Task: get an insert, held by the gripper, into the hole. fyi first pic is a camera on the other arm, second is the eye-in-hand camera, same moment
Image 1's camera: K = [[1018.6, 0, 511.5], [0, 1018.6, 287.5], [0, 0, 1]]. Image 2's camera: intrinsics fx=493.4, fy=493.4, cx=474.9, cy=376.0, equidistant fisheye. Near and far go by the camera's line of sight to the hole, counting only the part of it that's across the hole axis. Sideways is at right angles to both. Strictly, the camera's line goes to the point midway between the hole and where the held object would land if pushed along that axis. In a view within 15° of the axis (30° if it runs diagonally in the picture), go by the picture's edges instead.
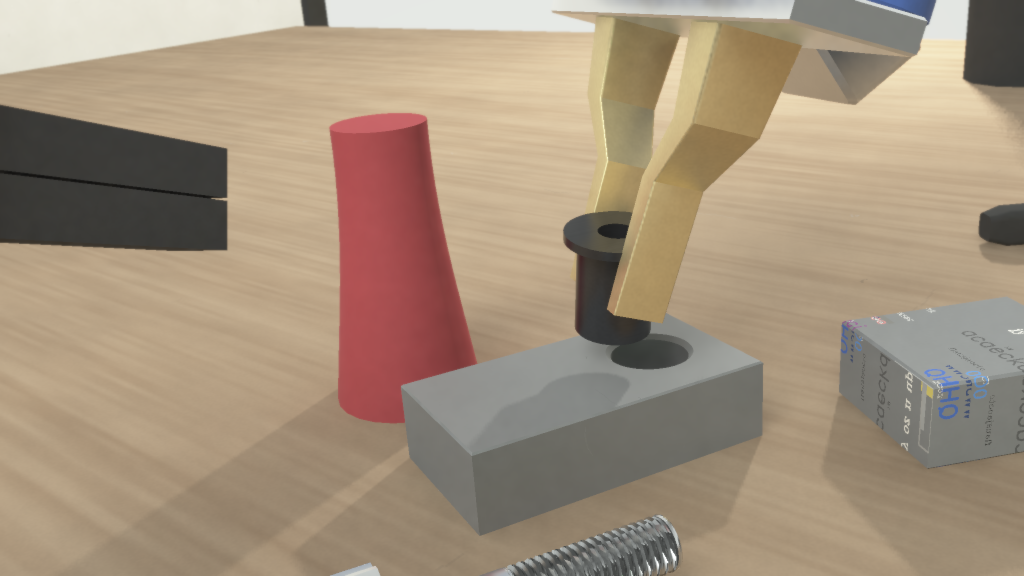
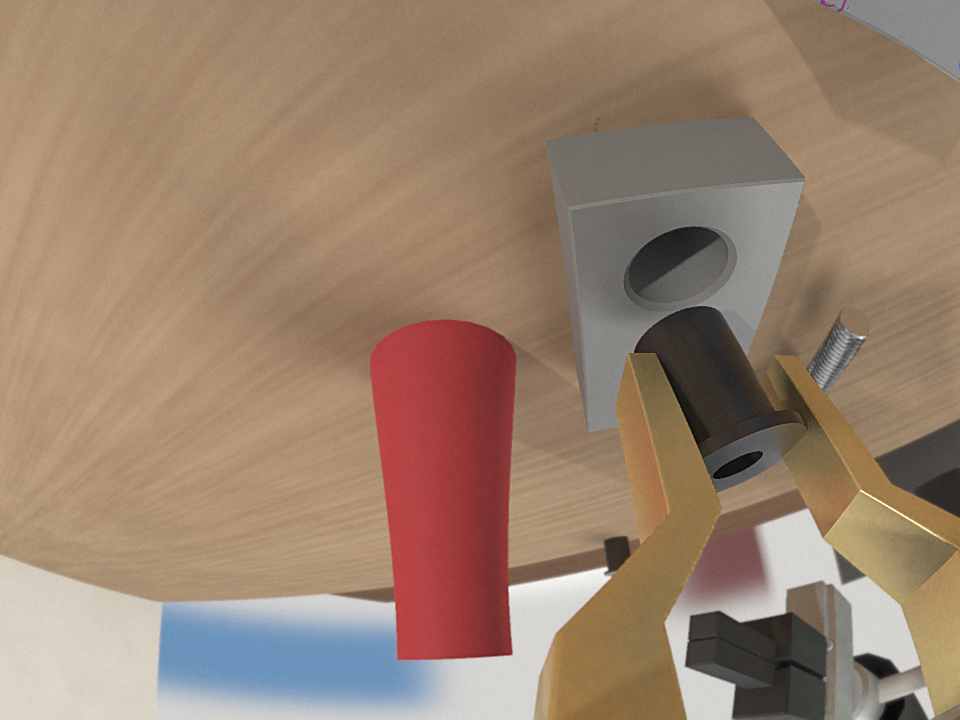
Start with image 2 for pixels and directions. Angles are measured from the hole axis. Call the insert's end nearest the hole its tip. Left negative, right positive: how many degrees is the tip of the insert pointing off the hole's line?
-7°
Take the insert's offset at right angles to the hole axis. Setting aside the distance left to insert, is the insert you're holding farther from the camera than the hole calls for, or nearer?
Farther
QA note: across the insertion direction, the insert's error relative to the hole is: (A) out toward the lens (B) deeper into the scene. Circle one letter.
B
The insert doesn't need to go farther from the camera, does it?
No, it doesn't.
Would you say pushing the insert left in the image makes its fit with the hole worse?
Yes
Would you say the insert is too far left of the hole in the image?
Yes
